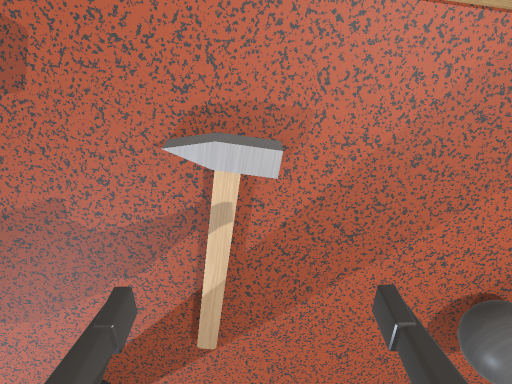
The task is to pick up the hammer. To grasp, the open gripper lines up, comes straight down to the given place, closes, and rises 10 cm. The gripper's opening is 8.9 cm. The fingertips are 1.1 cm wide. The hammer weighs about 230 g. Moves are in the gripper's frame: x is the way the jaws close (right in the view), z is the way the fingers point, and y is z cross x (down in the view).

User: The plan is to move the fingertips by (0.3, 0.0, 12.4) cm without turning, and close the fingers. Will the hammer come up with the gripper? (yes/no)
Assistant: yes
